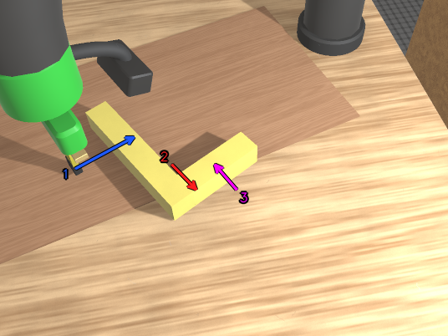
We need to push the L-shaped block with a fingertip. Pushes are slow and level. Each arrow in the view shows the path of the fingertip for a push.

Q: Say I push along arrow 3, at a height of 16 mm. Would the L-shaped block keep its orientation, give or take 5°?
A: No
